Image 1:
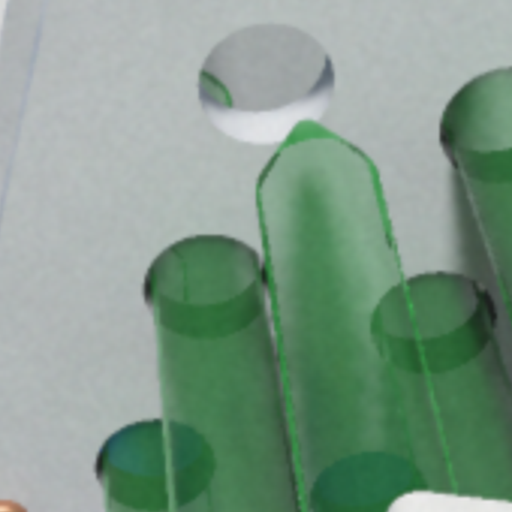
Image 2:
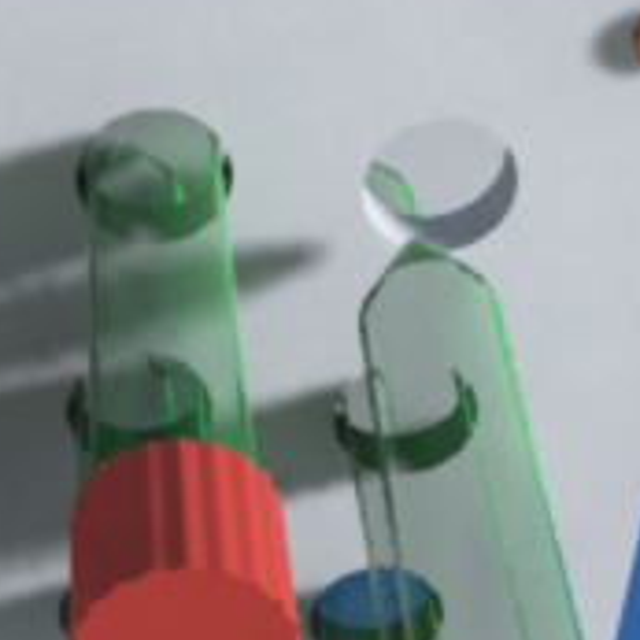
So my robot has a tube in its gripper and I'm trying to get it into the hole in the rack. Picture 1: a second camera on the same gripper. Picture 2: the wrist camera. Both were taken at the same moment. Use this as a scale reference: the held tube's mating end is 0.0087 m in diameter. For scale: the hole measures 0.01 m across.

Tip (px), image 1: (306,131)
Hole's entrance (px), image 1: (266,84)
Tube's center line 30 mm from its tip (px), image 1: (358,397)
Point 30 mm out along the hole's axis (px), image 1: (314,326)
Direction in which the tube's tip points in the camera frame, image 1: [-0.01, -0.56, 0.83]
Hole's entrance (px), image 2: (440,186)
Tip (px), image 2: (416,252)
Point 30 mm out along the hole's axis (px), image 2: (520,472)
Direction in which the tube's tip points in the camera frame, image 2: [-0.01, -0.56, 0.83]
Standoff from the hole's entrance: 3.1 mm
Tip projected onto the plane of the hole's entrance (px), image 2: (409,227)
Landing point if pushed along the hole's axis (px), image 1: (301,110)

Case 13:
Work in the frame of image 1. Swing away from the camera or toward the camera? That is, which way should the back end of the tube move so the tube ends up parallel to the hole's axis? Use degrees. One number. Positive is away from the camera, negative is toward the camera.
-1.3

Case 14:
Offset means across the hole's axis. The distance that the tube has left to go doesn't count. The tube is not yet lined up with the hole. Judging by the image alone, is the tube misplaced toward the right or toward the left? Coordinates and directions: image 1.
Toward the right

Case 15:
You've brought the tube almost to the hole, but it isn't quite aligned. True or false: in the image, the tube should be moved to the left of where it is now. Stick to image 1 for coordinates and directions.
True

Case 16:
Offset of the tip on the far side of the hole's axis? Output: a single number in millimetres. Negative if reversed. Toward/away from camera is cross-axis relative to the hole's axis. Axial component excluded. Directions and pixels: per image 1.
2.8

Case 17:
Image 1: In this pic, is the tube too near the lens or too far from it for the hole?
Too far
